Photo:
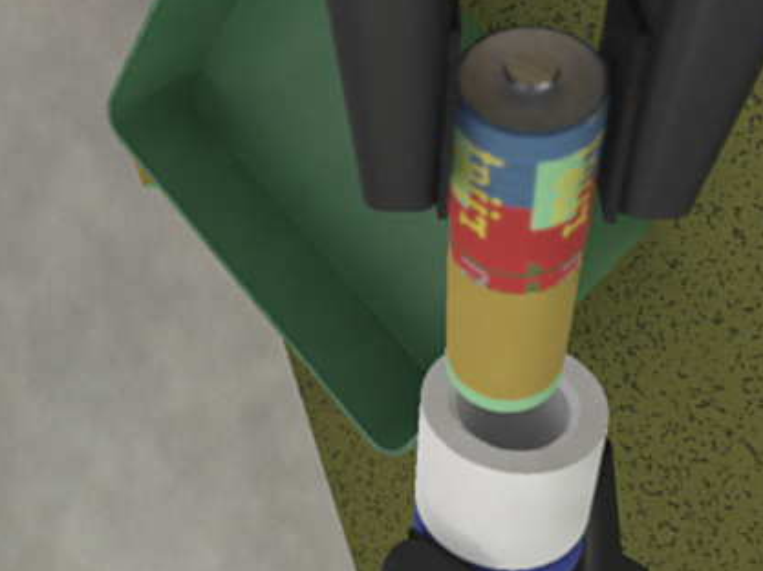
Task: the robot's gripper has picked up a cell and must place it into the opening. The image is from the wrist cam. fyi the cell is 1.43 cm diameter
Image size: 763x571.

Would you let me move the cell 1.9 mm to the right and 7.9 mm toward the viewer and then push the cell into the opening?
No. That move goes the wrong way. Tilt the cell's back end 15° away from the viewer, pivoting on its tip. Shift the cell 1.9 mm to the right and 7.9 mm away from the viewer. Then guide it straight in.
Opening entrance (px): (513, 401)
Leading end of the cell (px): (503, 362)
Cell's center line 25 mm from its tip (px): (515, 242)
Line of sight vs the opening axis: 44°
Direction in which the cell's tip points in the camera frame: [0.10, 0.61, 0.79]
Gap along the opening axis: 15.0 mm
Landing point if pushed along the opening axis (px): (494, 442)
